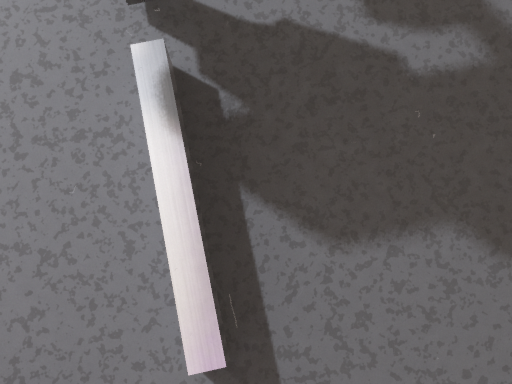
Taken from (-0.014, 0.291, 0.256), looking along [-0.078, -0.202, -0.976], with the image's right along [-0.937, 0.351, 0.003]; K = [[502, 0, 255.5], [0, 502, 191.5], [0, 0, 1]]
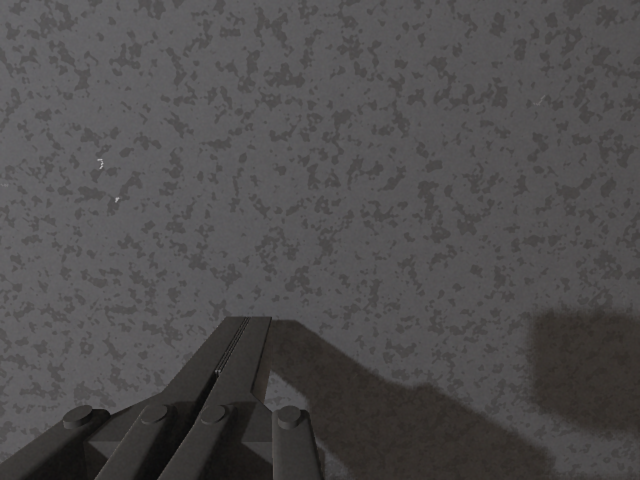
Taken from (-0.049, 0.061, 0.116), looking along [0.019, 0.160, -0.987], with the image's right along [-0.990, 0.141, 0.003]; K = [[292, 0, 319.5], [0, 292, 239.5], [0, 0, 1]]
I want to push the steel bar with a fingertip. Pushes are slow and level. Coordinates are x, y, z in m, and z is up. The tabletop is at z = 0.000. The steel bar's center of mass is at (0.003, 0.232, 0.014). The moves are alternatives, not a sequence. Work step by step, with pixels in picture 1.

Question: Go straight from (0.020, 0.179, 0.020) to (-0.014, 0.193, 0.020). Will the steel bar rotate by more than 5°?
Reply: Center of mass: (179, 200)
Path: (111, 112) to (186, 115)
Looking along the push, its line passes 0.042 m left of the center of mass.
Pushing on the left turns it clockwise.
Answer: Yes.

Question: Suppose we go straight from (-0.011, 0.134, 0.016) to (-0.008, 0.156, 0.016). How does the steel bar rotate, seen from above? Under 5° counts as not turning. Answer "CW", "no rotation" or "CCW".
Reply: Center of mass: (179, 200)
Path: (145, 20) to (152, 59)
The line of the push goes through the center of mass.
That leaves almost no lever to turn it.
Answer: no rotation
